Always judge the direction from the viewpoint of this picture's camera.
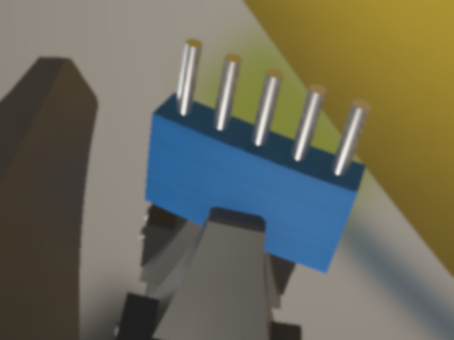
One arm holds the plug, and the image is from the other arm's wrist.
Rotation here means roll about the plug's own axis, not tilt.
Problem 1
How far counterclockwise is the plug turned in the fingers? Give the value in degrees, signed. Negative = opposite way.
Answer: -17
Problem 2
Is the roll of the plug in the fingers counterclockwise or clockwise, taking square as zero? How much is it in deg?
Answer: 17° clockwise
